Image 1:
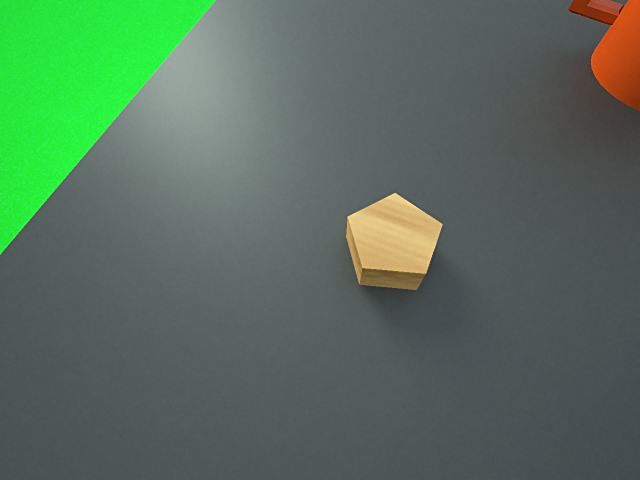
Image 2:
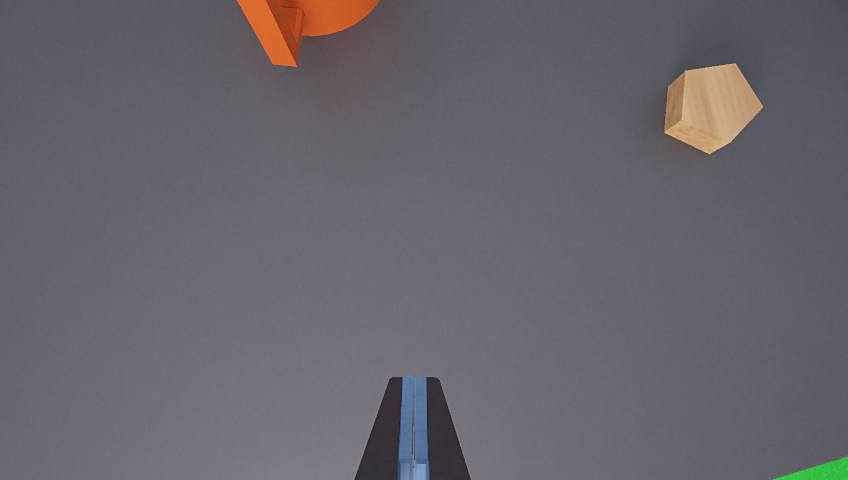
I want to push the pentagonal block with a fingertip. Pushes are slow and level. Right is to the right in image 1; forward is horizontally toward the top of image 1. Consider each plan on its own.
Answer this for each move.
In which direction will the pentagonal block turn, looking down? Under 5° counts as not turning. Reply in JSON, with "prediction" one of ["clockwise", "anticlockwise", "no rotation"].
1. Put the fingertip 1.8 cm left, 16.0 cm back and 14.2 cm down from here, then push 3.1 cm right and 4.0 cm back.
{"prediction": "anticlockwise"}
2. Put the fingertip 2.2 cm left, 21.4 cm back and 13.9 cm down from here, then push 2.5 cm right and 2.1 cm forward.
{"prediction": "clockwise"}
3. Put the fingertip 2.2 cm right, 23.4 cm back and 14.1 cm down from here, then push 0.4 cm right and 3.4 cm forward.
{"prediction": "anticlockwise"}
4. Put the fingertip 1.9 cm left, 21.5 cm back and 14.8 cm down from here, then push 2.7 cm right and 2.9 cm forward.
{"prediction": "clockwise"}
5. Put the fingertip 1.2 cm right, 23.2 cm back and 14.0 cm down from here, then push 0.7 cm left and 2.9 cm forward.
{"prediction": "clockwise"}
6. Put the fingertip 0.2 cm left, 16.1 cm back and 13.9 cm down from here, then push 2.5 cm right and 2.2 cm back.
{"prediction": "clockwise"}
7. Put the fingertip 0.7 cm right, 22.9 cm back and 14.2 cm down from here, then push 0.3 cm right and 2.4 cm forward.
{"prediction": "clockwise"}
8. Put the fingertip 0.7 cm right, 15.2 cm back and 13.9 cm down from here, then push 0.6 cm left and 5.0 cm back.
{"prediction": "anticlockwise"}
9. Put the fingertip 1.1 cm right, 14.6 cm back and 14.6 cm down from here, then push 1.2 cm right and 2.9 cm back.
{"prediction": "clockwise"}
